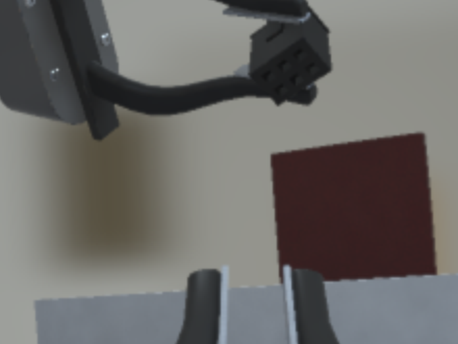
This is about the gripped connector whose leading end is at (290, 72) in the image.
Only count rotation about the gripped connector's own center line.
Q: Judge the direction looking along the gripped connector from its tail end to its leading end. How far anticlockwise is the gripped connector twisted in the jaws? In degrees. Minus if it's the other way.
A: -32
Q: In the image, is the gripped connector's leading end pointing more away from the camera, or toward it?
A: toward
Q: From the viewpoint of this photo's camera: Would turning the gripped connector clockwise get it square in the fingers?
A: yes
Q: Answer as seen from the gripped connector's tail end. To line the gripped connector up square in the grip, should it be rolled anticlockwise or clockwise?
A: anticlockwise
